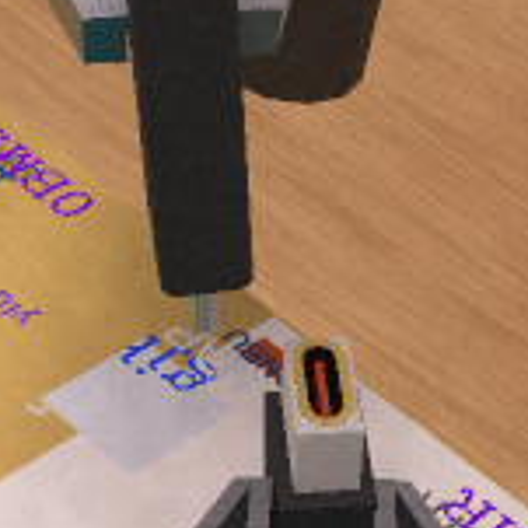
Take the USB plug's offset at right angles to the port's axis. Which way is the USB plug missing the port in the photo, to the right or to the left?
It's missing it to the left.
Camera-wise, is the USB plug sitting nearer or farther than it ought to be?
farther
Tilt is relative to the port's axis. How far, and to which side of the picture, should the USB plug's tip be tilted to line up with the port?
3° to the left
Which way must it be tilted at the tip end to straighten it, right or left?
left
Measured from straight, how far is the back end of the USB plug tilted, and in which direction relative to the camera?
3°, away from the camera
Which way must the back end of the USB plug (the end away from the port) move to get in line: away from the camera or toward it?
Toward it
